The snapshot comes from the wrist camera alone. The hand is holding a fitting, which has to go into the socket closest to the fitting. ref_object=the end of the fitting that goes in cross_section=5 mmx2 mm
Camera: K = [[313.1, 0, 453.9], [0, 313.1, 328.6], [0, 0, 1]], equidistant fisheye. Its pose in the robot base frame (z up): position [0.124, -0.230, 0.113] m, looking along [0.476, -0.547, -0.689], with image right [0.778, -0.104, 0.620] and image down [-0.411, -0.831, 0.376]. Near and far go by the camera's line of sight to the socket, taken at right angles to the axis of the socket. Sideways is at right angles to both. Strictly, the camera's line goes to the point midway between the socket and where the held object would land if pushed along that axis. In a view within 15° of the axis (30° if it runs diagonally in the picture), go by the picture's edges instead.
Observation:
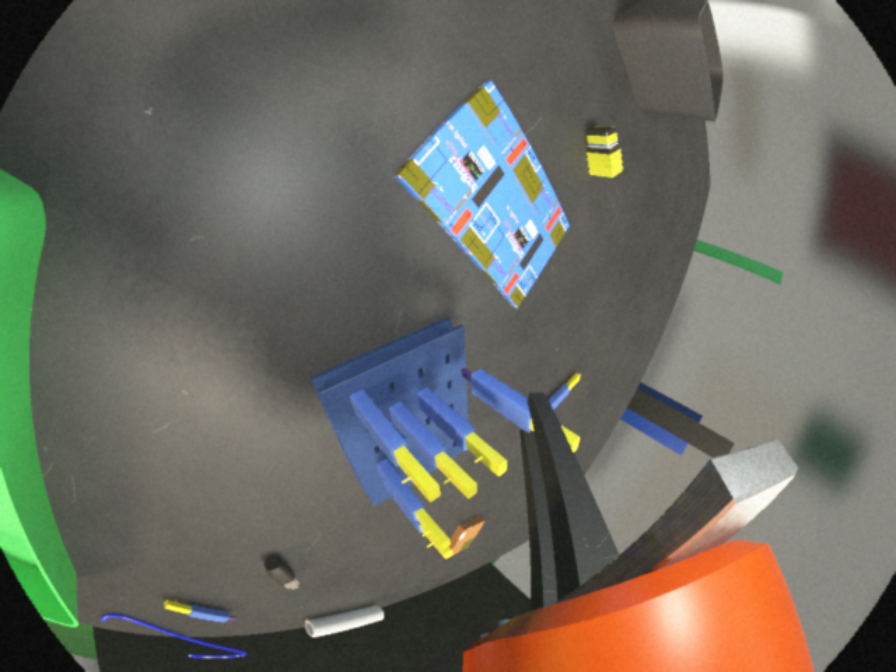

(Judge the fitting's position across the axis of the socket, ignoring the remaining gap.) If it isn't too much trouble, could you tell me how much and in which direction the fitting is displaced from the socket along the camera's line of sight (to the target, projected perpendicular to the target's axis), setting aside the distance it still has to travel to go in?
5.2 mm away from the camera
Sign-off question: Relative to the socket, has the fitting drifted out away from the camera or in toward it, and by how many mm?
Out away from the camera, 5.2 mm
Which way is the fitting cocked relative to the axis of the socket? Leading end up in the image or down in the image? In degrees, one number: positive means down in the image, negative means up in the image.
+1
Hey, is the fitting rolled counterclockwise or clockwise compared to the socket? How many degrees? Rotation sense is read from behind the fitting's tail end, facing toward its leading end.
Can't tell exactly from this view: somewhere between 37° clockwise and 10° counterclockwise. I'd look again from closer, or from another side.
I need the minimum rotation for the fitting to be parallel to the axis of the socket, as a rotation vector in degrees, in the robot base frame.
[2, 0, 0]
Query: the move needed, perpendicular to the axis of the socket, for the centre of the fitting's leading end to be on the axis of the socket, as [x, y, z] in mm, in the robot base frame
[-2.5, 4.5, 0.0]
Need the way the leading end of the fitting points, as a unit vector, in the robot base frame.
[0.00, -0.04, -1.00]
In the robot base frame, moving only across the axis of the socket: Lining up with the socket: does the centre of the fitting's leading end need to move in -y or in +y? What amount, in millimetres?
+y, 4.5 mm
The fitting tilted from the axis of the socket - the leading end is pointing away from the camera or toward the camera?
away
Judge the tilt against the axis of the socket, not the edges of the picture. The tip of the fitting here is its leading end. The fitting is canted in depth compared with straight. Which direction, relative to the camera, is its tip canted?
Away from the camera
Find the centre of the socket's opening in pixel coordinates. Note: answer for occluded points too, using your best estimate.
[447, 359]
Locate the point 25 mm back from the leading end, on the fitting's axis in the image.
[500, 397]
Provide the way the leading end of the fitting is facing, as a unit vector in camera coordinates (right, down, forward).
[-0.61, -0.34, 0.71]
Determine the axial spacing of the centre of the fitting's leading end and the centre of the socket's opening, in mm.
8.3 mm
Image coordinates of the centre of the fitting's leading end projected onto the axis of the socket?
[458, 367]
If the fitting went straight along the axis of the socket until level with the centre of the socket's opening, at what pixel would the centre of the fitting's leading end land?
[452, 364]
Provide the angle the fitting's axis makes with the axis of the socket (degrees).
2°
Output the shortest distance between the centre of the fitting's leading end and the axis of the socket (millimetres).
5.2 mm
